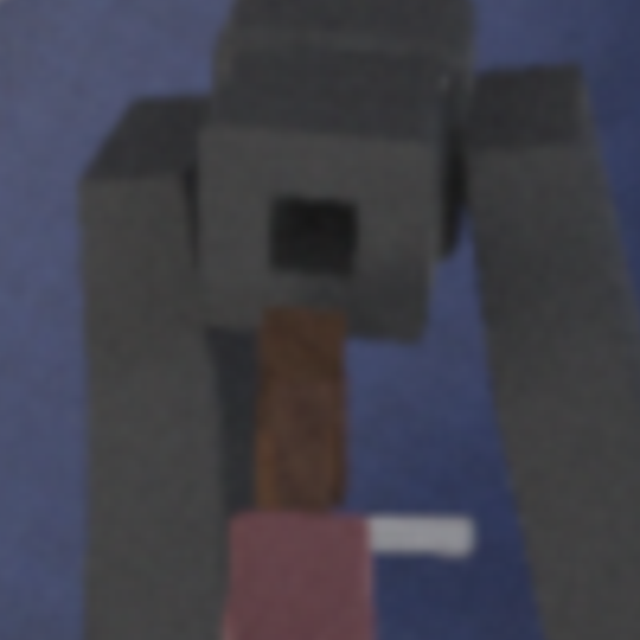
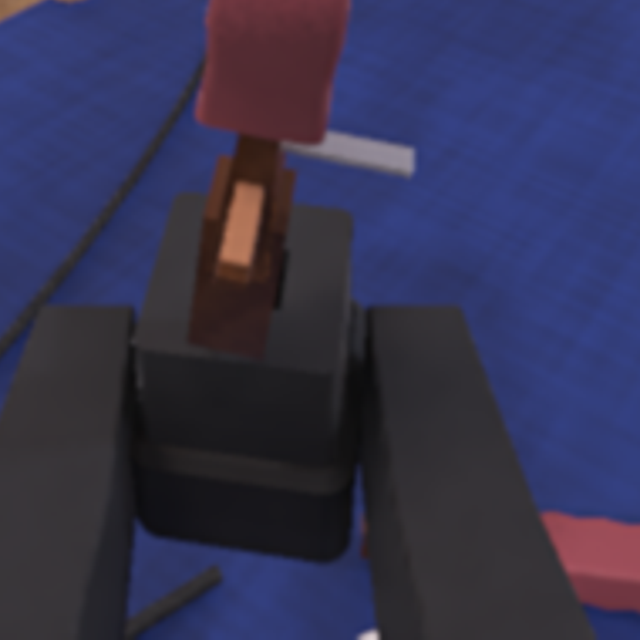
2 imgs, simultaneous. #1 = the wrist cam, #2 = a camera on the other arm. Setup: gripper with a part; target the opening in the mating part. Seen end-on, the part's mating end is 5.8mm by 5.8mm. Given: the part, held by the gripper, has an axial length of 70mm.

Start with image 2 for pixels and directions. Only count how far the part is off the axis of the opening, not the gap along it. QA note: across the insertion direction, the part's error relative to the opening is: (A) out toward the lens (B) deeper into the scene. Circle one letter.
A
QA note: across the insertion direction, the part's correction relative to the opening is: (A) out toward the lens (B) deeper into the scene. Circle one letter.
B
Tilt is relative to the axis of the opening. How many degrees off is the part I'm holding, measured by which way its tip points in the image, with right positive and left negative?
-8°
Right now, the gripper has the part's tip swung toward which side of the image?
Left
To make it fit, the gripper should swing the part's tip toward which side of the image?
Right
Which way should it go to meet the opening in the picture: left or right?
Right
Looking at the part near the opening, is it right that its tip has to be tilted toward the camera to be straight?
Yes
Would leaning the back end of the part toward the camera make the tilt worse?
Yes
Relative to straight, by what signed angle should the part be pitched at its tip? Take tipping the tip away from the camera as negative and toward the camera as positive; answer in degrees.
+2°
